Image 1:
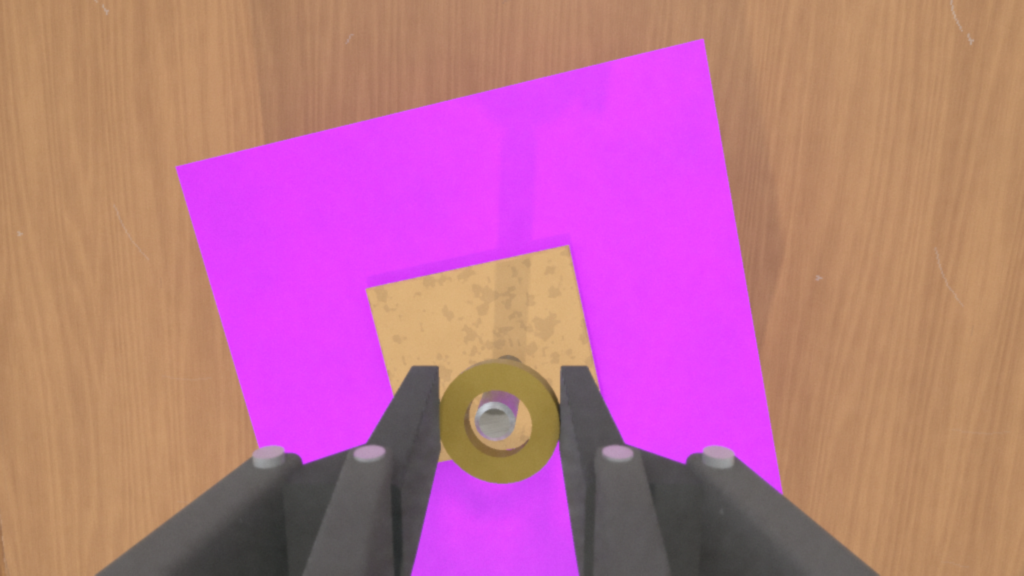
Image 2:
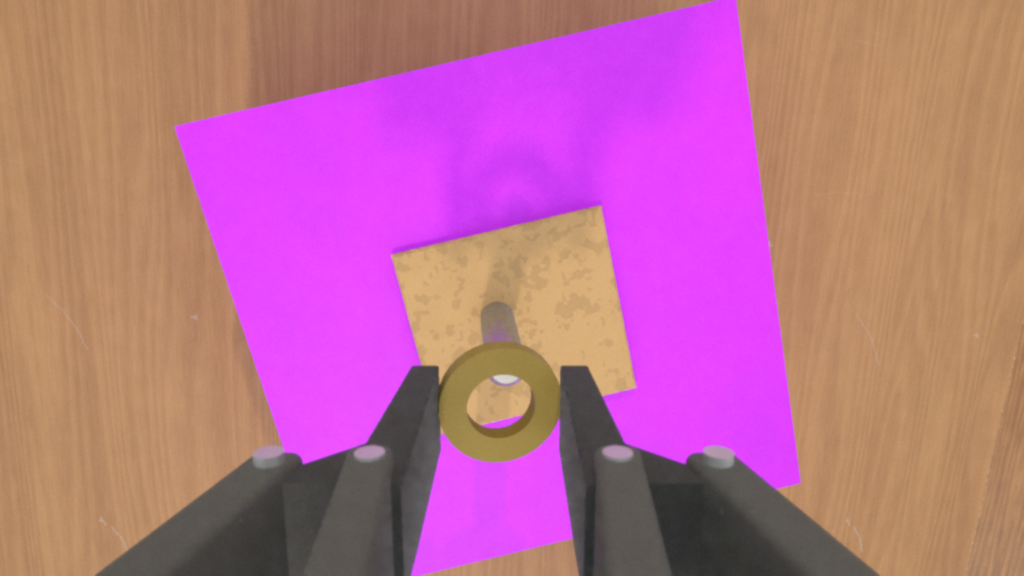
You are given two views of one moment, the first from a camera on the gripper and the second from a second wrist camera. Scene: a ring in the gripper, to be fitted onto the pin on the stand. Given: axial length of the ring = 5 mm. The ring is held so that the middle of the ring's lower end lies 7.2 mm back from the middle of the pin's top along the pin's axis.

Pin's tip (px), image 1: x=494, y=423
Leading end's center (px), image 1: x=501, y=417
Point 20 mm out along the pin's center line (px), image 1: x=485, y=458
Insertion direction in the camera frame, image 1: [0.07, -0.17, 0.98]
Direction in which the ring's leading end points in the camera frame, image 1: [0.18, -0.12, 0.98]
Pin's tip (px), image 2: x=506, y=368
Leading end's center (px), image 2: x=497, y=397
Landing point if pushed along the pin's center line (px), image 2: x=496, y=385
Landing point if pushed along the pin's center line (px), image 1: x=504, y=406
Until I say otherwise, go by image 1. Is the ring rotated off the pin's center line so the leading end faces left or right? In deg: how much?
Right, 7°
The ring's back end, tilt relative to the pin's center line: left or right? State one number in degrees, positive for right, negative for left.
-7
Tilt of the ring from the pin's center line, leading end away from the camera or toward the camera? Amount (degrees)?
Away, 1°
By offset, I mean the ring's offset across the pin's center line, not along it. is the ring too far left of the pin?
no
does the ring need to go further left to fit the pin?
yes
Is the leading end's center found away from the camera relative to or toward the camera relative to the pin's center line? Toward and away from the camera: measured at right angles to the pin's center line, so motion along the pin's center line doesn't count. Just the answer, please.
Toward
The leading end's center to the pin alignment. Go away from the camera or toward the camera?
Away
